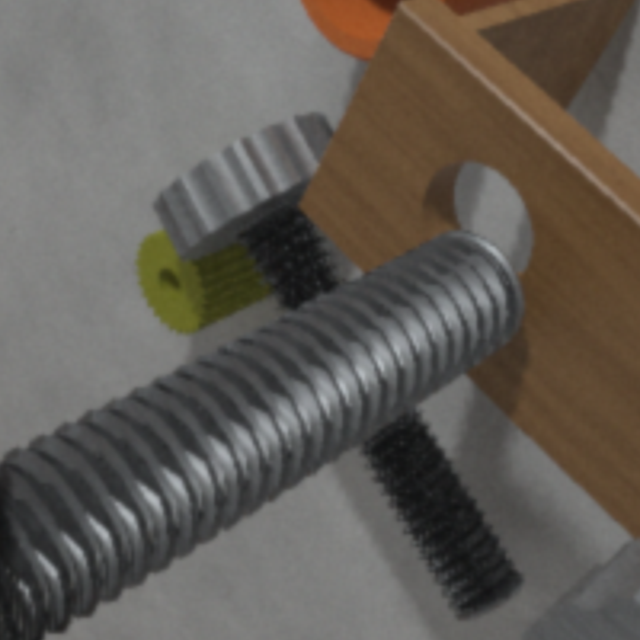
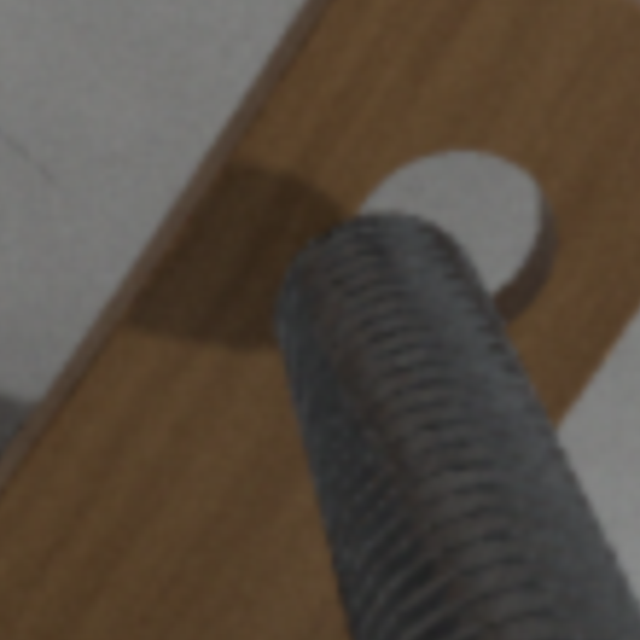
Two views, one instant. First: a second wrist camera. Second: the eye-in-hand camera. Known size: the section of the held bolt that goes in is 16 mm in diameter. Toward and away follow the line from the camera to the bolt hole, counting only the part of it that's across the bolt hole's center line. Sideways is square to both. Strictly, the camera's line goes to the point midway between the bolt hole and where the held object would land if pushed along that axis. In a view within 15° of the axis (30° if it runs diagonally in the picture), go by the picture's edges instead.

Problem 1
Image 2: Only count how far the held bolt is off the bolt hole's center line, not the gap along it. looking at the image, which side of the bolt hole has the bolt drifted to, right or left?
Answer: left
